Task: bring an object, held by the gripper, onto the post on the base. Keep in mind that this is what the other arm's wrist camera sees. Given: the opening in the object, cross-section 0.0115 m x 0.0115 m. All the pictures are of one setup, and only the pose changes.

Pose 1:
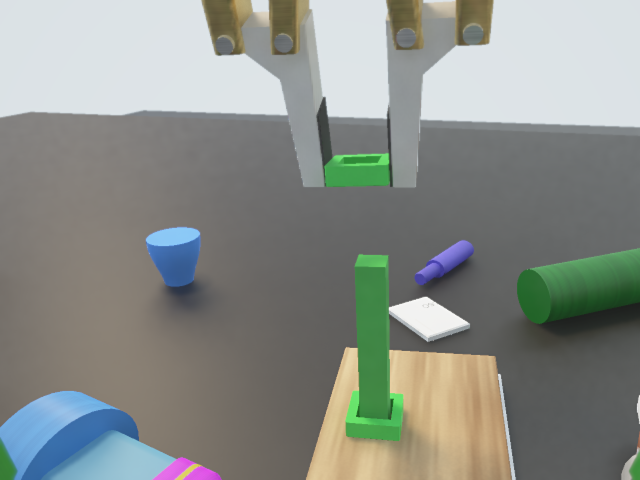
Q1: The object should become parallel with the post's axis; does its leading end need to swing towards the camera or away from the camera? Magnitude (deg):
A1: away, 3°
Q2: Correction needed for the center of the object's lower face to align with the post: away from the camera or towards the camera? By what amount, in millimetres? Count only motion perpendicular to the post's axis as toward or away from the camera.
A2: towards, 2.1 mm
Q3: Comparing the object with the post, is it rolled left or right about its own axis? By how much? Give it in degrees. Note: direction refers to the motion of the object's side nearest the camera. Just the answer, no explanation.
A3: 0°
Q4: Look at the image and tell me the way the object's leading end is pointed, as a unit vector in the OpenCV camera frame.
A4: [0.07, 0.95, 0.30]

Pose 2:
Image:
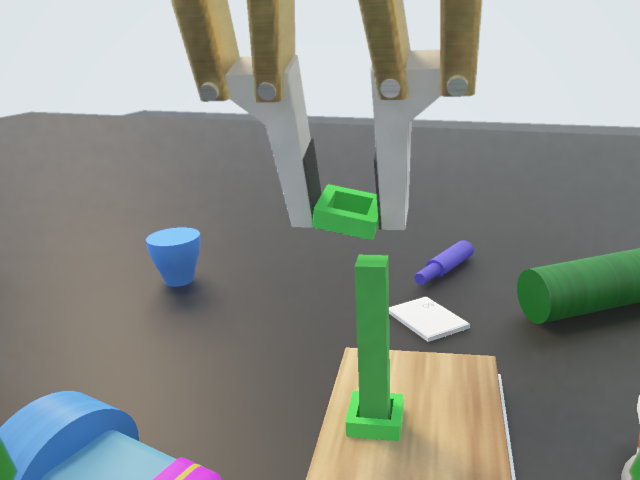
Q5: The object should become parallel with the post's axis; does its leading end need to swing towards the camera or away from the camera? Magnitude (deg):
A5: towards, 9°
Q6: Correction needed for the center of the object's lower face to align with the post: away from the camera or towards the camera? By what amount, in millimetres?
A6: away, 2.7 mm
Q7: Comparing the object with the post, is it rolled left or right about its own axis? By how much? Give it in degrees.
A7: left, 2°
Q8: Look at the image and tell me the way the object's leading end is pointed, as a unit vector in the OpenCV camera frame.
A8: [-0.12, 0.86, 0.50]

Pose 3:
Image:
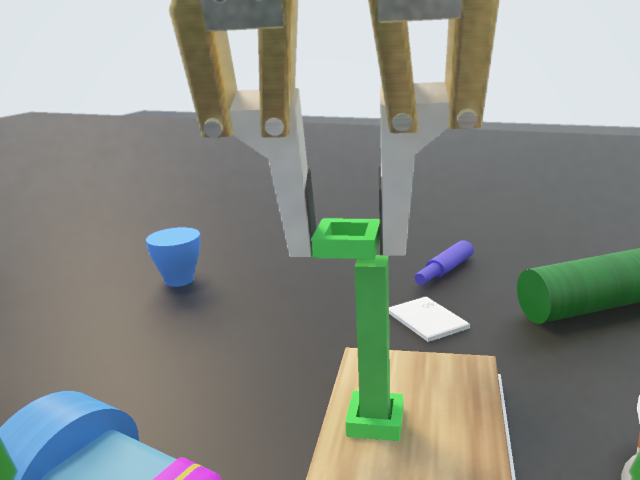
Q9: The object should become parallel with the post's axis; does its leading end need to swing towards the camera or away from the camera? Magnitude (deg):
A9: 0°
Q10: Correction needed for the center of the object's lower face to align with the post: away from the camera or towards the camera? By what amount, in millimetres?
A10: away, 4.5 mm
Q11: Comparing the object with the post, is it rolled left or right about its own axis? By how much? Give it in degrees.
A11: right, 1°
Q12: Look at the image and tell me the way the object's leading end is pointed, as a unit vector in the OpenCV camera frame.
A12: [0.05, 0.94, 0.35]

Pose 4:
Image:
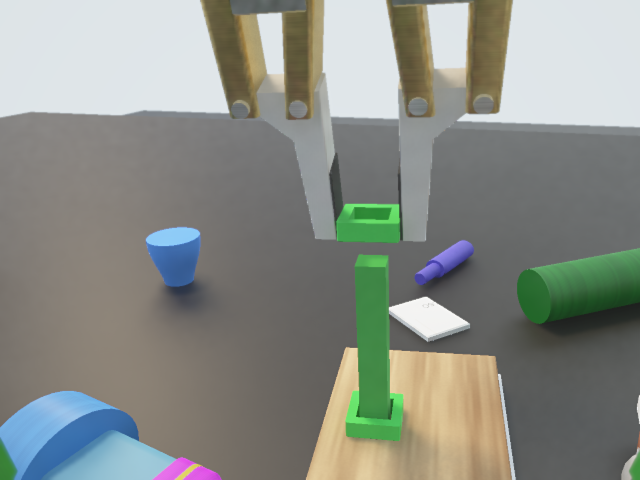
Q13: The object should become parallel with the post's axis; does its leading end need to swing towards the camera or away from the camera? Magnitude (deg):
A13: 0°
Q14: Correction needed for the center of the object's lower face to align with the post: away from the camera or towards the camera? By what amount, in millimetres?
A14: 0.0 mm
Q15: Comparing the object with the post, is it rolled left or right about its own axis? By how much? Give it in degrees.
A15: 0°
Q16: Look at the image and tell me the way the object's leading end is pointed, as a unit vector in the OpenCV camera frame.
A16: [0.05, 0.94, 0.35]

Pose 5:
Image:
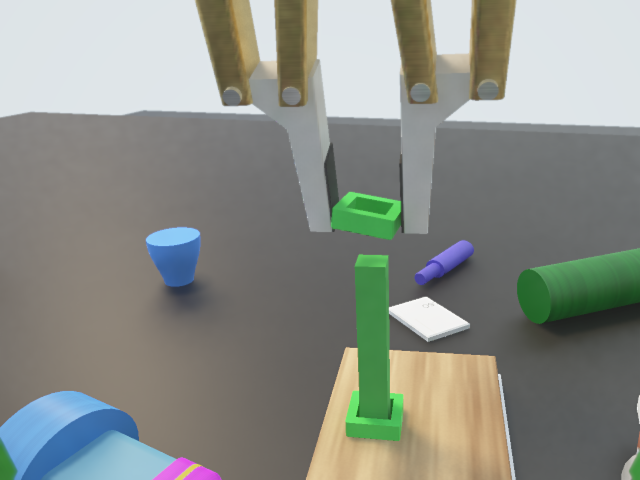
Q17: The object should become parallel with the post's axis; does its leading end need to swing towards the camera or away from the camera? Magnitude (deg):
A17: towards, 1°
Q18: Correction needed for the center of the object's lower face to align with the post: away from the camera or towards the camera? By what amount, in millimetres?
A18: away, 3.3 mm
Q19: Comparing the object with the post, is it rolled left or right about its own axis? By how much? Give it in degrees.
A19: left, 7°
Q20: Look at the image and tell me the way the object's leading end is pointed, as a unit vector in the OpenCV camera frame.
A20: [-0.09, 0.92, 0.38]

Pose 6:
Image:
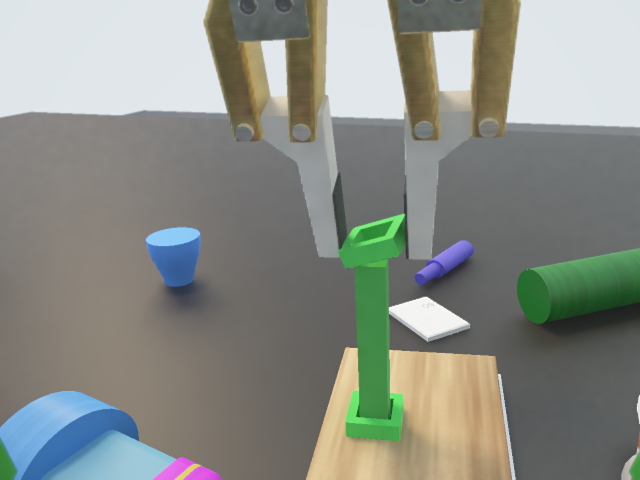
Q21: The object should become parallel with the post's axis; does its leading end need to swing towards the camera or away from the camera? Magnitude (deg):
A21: away, 1°
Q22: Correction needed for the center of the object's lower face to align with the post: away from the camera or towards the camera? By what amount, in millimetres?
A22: away, 0.3 mm
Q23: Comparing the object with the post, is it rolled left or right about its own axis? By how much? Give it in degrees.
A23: left, 9°
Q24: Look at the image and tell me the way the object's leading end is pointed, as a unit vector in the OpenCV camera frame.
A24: [0.39, 0.88, 0.28]

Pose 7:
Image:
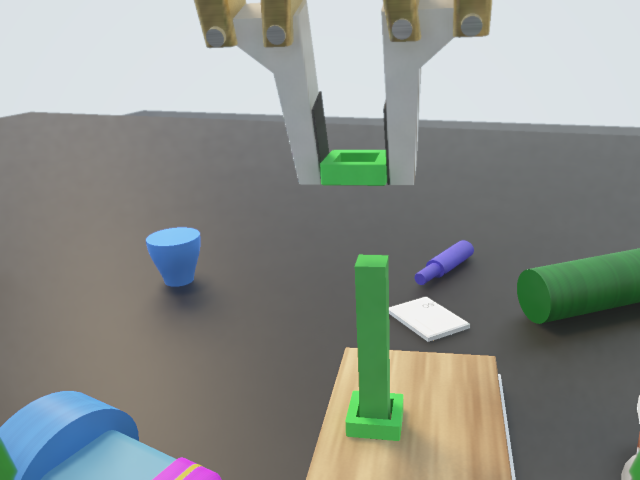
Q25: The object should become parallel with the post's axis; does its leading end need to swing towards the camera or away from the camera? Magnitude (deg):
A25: 0°
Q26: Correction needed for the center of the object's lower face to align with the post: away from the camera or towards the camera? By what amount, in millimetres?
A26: away, 2.7 mm
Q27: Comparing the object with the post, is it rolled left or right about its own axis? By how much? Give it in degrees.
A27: left, 1°
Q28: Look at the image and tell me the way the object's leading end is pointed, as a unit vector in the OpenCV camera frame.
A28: [0.05, 0.94, 0.35]

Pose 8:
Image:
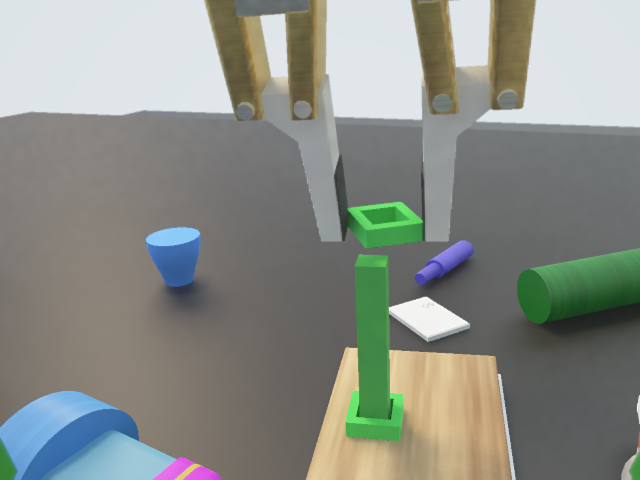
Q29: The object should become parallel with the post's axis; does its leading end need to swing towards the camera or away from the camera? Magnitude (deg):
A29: towards, 3°
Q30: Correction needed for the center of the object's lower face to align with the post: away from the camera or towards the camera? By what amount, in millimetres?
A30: towards, 0.4 mm
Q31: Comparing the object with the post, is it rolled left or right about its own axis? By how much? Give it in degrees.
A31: right, 26°
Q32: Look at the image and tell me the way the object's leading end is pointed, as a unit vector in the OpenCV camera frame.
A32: [0.02, 0.91, 0.41]
